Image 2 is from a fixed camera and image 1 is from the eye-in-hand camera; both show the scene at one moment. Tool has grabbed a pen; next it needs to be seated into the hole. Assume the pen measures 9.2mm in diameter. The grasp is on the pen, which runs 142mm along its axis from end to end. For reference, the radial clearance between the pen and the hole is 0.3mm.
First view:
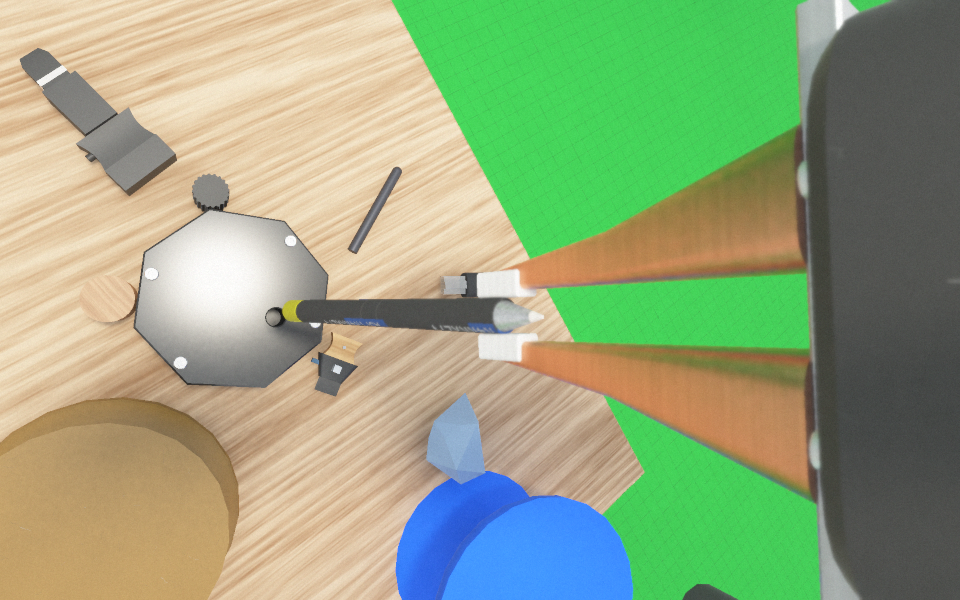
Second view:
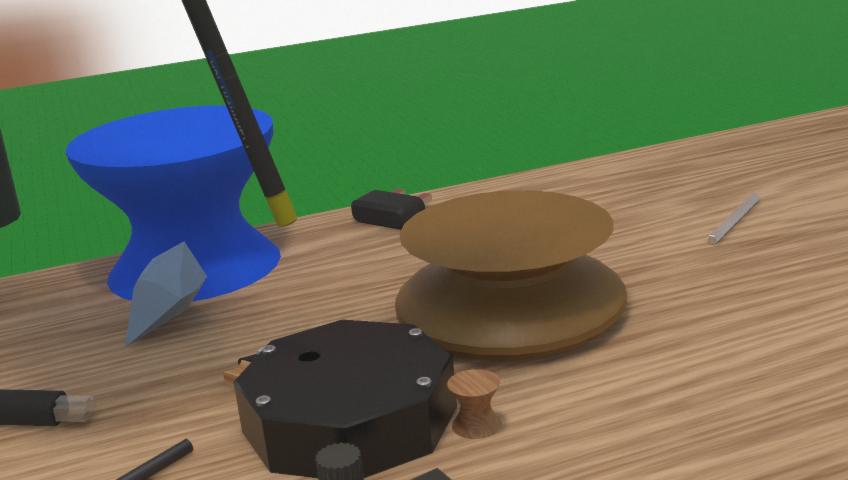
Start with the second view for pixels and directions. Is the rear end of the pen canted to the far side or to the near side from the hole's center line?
far side

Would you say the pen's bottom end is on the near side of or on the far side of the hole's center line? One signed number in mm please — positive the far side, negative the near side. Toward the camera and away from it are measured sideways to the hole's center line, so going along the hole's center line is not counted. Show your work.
Leading end at (288, 223), hole at (309, 355)
Gap along the axis ≈ 65.1 mm
Pushed straight in, it lands at (307, 358)
Its miss has a component of 2.6 px to the near side
Scale that way ≈ 1.05 px/mm
Offset = 2.6 / 1.05 = 2.5 mm
Answer: -2.5

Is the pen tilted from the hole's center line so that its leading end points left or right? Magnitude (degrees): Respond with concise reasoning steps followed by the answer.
Leading end at (288, 223)
50 mm back along its center line: (241, 113)
If it were straight, that would be at (271, 109)
The difference has a component of 30.6 px left
At about 2.48 px/mm, that's 30.6 / 2.48 = 12.3 mm
Its rear end leans asin(12.3 / 50) = 14° that way, so its leading end points right
Answer: right, 14 degrees

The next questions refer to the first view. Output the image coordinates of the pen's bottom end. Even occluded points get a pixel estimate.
(292, 310)

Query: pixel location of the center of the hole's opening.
(276, 317)

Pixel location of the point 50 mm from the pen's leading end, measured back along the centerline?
(349, 312)

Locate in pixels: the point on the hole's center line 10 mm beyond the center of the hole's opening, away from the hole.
(278, 317)

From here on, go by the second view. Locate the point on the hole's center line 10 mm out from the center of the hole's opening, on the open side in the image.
(306, 335)

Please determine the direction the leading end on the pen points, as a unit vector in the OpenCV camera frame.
[0.34, 0.89, 0.28]

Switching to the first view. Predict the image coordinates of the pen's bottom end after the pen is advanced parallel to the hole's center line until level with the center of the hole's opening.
(276, 312)

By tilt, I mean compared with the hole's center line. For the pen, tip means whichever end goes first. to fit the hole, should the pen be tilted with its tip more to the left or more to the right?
right

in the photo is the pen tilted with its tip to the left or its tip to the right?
left
